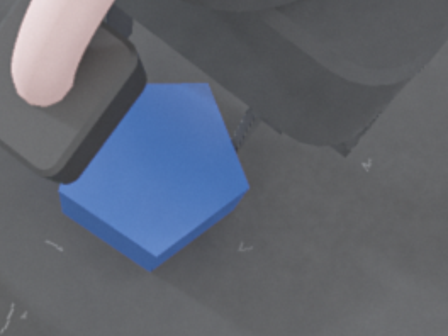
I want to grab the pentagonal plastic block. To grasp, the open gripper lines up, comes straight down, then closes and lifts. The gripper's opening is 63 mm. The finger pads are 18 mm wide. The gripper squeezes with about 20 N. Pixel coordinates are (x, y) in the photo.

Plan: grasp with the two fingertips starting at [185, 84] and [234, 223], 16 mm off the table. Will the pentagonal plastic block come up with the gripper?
Yes.
